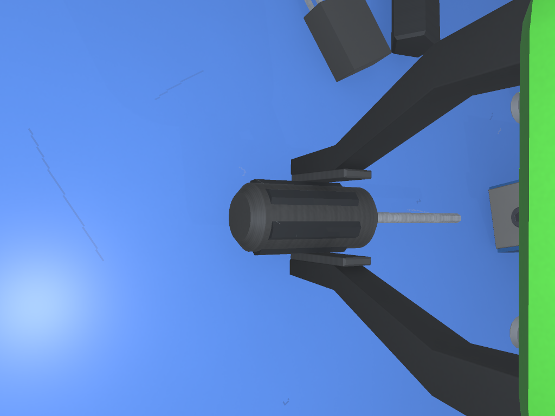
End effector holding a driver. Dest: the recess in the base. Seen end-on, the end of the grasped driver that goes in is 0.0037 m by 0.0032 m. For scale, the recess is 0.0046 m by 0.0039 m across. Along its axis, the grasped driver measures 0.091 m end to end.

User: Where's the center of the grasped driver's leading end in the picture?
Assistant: (457, 218)
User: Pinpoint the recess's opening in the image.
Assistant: (519, 217)
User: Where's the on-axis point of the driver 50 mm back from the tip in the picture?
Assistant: (352, 217)
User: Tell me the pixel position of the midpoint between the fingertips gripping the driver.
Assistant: (303, 217)
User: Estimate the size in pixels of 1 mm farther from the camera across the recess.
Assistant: 2.3
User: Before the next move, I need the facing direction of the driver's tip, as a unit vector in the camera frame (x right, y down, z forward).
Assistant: [0.85, 0.01, 0.52]
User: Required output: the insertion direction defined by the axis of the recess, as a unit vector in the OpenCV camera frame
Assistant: [0.87, 0.03, 0.49]
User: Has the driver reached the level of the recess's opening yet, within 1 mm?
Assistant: No
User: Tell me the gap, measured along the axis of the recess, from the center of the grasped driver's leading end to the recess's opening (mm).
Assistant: 28.5 mm
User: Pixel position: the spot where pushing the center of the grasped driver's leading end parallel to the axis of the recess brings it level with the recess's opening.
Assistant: (507, 219)
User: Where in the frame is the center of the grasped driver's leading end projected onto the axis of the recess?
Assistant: (469, 215)
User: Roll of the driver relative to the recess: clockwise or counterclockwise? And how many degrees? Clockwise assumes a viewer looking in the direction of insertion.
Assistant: Can't tell exactly from this view: somewhere between 21 degrees clockwise and 8 degrees counterclockwise. A closer look or another angle would help.
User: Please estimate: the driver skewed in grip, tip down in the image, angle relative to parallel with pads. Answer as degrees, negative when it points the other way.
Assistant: 0
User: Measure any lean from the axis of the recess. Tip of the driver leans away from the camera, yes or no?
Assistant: Yes
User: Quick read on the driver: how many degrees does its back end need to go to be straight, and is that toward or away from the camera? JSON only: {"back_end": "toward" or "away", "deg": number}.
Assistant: {"back_end": "away", "deg": 2}
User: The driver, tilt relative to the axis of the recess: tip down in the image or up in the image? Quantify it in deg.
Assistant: Up, 1 degree
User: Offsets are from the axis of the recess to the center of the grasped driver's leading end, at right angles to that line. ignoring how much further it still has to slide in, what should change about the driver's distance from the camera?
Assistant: make it closer
